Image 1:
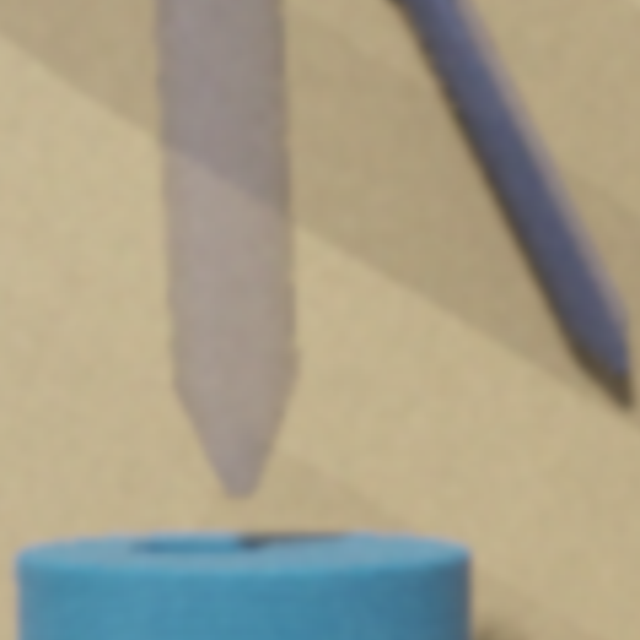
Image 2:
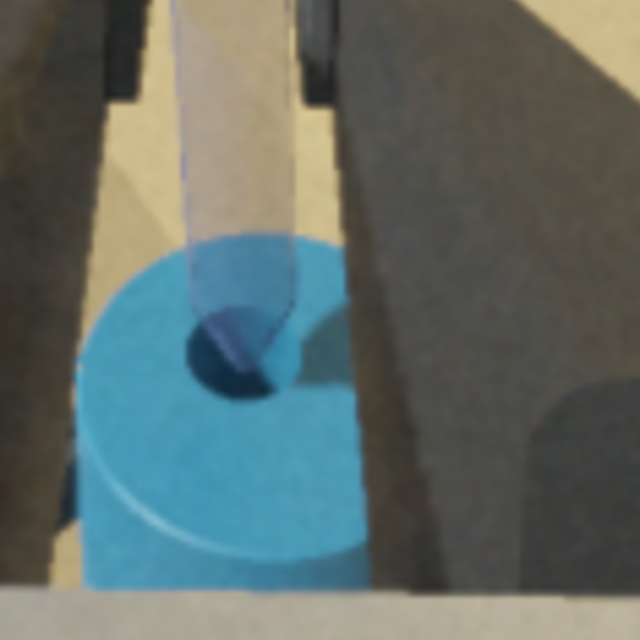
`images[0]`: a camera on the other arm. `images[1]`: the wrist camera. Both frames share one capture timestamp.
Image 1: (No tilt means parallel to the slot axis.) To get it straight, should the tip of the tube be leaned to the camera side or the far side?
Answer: Lean it 2° to the camera side.
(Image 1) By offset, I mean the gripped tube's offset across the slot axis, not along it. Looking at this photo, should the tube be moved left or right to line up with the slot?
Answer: It should be moved left.
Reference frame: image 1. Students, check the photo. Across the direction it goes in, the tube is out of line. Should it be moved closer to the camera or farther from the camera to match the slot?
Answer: Farther
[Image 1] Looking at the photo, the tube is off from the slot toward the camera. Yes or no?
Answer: Yes
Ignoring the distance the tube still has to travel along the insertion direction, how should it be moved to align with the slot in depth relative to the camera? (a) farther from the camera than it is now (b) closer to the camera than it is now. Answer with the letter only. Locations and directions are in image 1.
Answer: a
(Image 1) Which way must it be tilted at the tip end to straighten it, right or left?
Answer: left
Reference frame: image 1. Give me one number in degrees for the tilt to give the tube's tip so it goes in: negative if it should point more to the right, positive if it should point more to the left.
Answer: +2°
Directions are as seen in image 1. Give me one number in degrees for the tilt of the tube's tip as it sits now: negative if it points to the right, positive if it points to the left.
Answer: -2°
